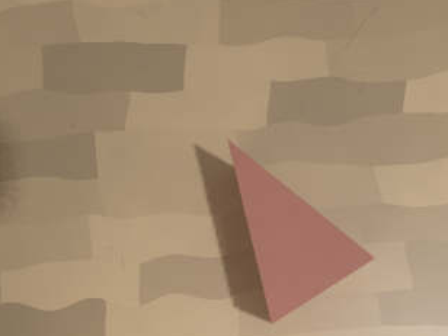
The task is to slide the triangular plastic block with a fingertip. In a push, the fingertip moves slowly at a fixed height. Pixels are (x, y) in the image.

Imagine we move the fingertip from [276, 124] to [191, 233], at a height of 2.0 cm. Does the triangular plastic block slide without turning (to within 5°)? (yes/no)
no
